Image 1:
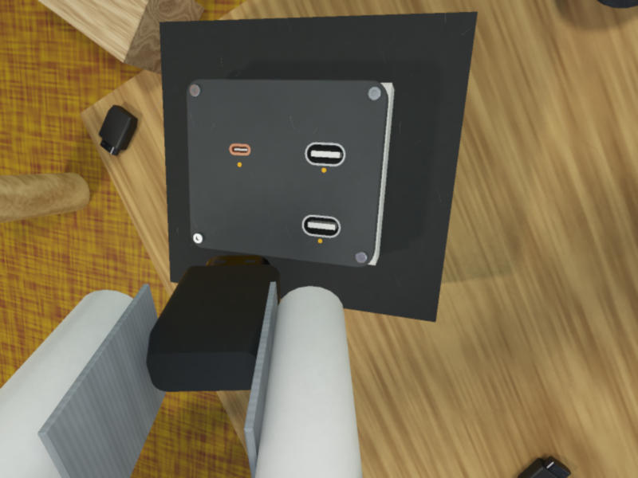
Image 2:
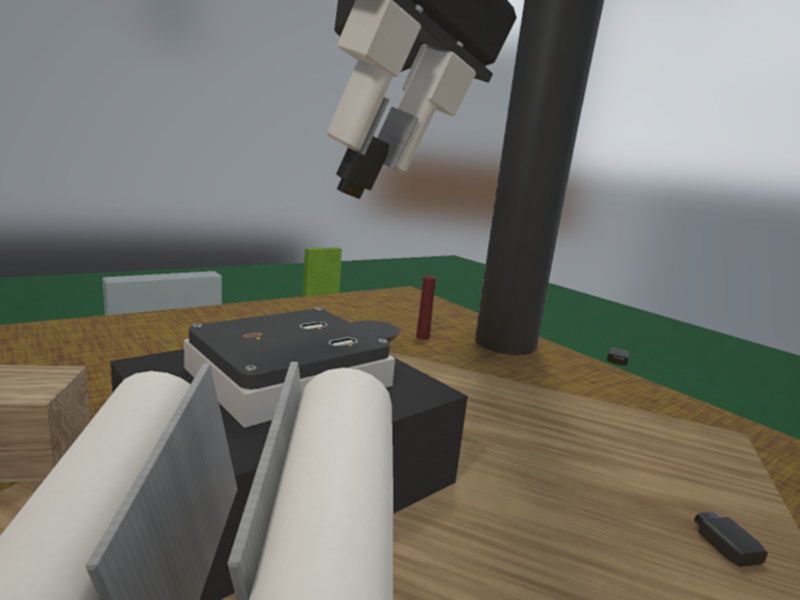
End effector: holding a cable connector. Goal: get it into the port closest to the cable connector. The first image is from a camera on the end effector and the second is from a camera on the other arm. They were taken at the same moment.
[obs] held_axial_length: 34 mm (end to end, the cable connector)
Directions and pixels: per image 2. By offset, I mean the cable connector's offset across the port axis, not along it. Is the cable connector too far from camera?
Yes

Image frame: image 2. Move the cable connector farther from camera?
No

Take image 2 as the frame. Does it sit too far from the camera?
Yes.

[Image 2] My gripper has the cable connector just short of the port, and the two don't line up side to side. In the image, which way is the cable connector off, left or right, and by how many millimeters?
Left, 2.6 mm

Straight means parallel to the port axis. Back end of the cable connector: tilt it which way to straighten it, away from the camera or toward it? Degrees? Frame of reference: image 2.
Away from the camera, 2°

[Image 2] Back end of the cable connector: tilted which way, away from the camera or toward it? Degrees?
Toward the camera, 2°

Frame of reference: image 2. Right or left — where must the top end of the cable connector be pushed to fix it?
It must be pushed to the left.
